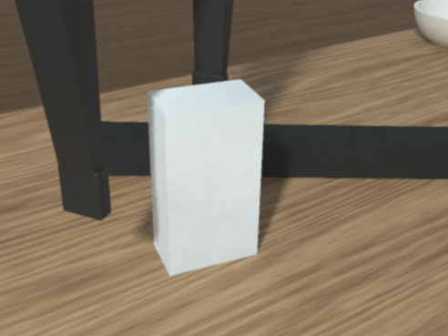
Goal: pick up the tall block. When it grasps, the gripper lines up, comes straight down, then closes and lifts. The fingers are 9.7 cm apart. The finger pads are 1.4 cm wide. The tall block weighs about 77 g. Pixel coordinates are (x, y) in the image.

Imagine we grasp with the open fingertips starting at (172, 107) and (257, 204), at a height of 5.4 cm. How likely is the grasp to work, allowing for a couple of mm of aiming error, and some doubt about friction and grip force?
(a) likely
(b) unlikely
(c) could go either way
a
